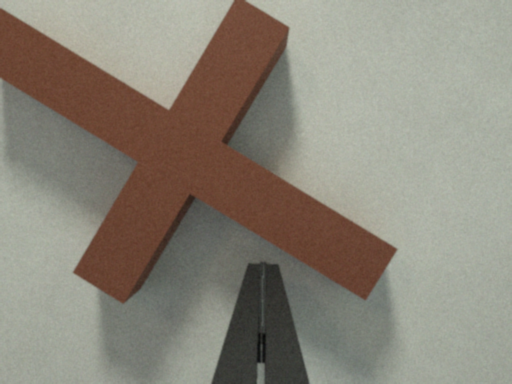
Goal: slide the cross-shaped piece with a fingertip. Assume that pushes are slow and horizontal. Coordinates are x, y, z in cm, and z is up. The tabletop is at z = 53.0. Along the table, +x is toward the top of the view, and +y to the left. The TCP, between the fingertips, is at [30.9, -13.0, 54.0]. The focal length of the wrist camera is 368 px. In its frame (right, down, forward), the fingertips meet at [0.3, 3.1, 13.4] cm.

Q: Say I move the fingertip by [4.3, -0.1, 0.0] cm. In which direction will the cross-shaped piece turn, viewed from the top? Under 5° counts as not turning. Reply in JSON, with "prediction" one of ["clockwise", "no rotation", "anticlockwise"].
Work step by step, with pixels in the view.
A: The push goes from [263, 276] to [265, 158].
In the view, it goes mostly up.
The center of mass is at [185, 153].
The push's line passes right of the center of mass.
Pushing up, right of the center of mass, turns it counterclockwise.
Answer: {"prediction": "anticlockwise"}

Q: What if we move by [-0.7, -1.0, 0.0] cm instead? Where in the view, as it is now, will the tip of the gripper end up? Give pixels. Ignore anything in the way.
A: [289, 296]
